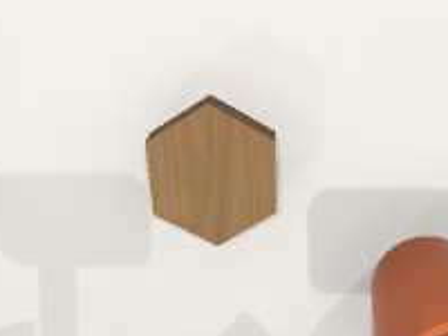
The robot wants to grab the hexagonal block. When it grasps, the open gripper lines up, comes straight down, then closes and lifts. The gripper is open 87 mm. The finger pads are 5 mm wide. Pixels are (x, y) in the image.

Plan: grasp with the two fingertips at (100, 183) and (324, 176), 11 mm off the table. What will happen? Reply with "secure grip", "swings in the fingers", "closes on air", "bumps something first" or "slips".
secure grip
